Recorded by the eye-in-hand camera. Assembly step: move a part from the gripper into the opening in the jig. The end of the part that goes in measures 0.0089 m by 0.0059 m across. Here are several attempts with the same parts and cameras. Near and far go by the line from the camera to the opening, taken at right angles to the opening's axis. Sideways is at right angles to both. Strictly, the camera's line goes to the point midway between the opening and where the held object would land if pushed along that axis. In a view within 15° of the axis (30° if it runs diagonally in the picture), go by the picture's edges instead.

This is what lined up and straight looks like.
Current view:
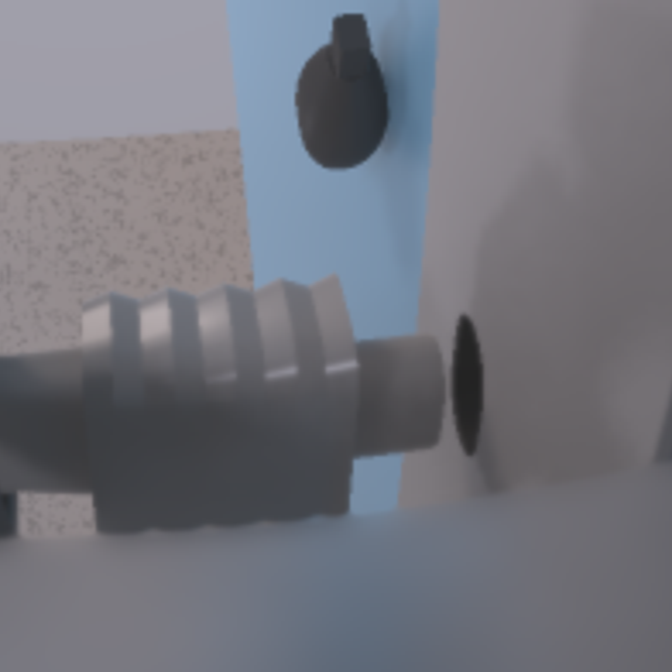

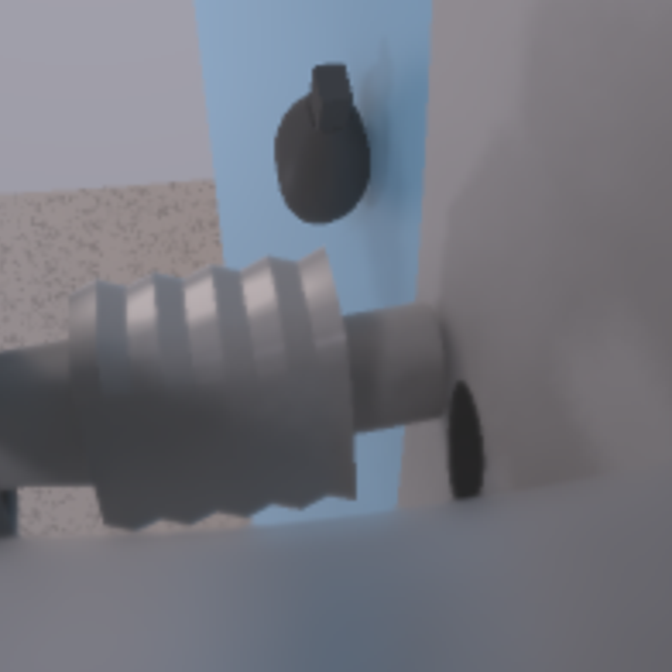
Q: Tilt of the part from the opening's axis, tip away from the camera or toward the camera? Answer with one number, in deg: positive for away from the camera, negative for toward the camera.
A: -5
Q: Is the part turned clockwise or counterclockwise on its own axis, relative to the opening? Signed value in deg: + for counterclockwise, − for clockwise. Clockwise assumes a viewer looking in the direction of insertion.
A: -2
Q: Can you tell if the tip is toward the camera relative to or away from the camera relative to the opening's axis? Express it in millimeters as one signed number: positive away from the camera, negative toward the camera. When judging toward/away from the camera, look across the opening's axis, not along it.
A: 2.4

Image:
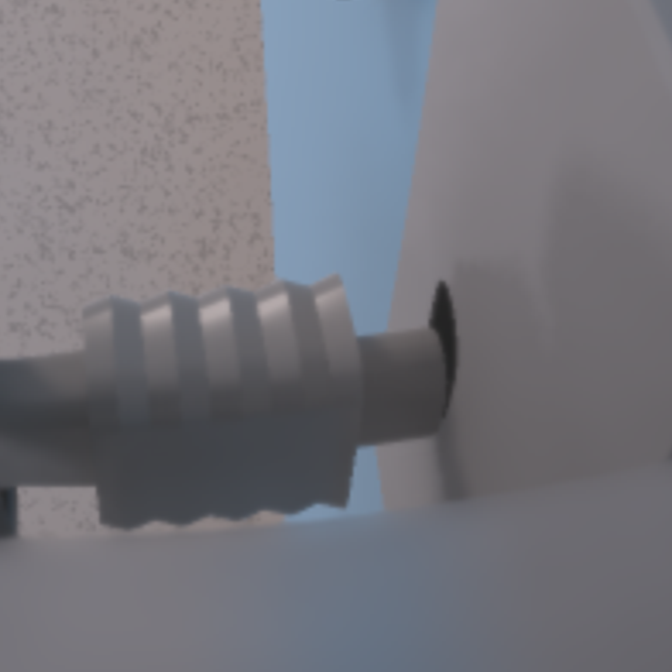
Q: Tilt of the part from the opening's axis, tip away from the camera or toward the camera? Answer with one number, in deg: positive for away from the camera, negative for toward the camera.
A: 2
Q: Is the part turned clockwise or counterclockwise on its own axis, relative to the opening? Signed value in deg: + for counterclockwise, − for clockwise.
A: 4
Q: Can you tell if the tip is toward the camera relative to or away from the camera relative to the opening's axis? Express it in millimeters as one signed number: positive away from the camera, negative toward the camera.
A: 1.9

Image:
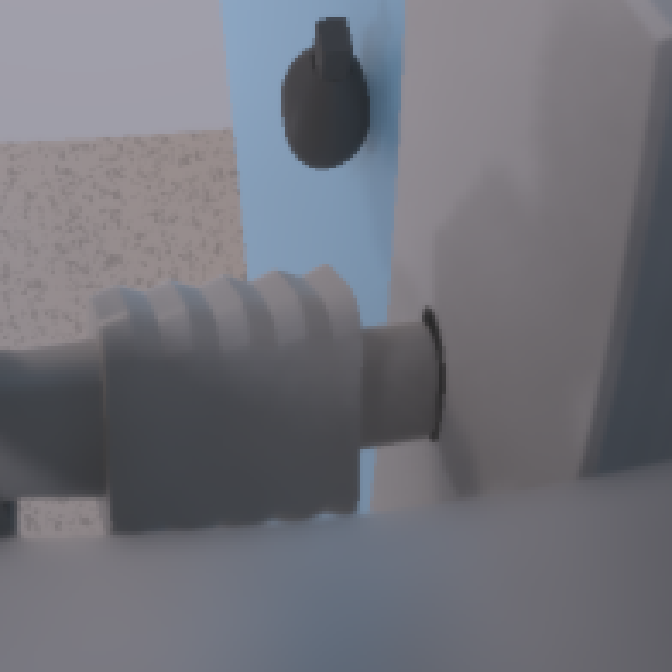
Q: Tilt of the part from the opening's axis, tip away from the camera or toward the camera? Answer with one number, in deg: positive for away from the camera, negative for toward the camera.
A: 8
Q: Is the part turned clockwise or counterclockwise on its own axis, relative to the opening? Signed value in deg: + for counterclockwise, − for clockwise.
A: 21
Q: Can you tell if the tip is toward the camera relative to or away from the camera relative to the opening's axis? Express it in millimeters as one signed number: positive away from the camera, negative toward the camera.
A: -0.2

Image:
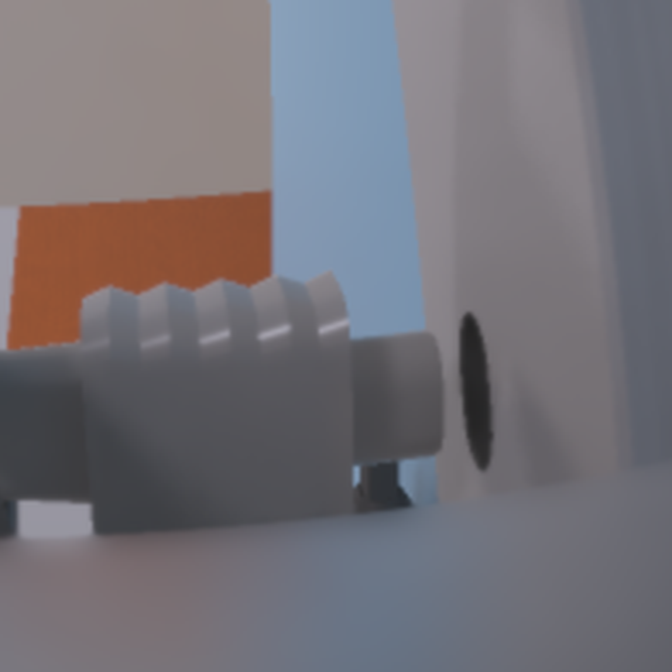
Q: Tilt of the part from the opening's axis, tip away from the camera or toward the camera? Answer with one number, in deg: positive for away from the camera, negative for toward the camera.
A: -1
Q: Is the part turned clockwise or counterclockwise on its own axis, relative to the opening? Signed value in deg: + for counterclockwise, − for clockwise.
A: -18
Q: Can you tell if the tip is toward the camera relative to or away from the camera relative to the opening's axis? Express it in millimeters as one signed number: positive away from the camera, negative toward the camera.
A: 2.4

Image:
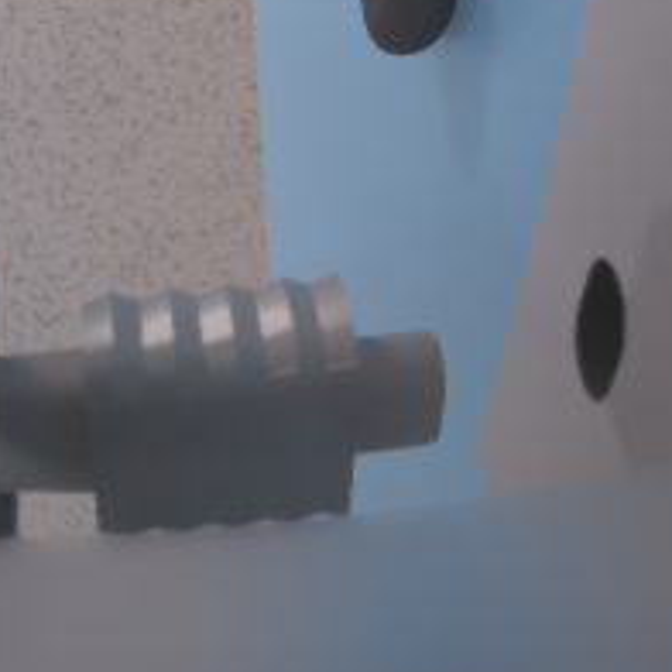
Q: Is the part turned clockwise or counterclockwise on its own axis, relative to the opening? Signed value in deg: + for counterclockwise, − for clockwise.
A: 8
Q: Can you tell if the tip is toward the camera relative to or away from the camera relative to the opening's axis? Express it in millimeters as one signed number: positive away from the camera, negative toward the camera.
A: 4.5

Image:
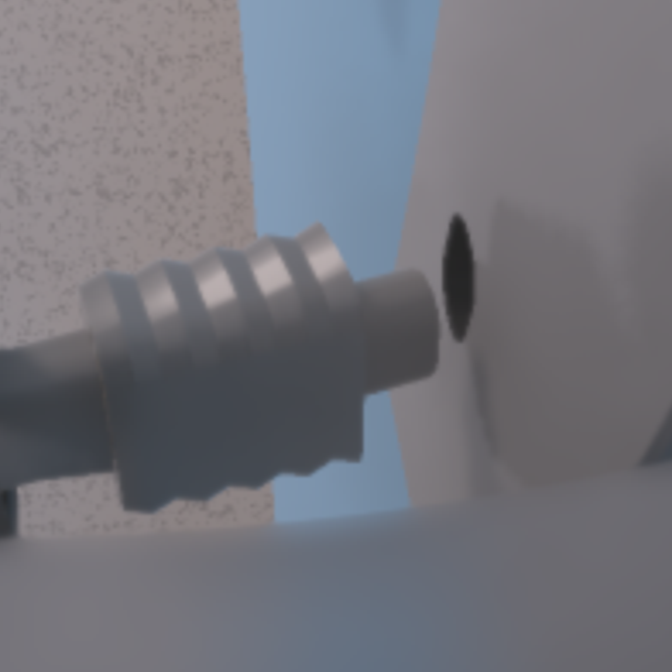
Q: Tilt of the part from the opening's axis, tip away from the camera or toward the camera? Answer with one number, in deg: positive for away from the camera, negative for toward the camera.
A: 6
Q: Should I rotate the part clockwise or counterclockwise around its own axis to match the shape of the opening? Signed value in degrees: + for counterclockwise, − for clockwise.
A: -15
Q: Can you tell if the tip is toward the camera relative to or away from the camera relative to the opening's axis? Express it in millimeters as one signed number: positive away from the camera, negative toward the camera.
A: -1.6

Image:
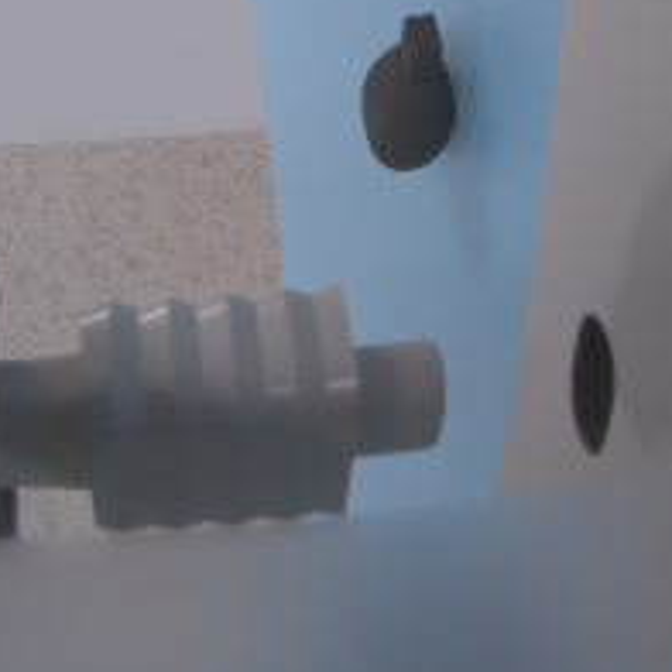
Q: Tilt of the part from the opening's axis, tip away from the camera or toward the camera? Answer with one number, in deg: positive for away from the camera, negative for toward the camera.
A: 0
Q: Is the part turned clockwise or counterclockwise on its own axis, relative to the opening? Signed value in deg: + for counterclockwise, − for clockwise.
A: -10
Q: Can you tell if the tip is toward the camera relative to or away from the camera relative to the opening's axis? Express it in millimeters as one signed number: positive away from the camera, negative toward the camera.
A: 0.9
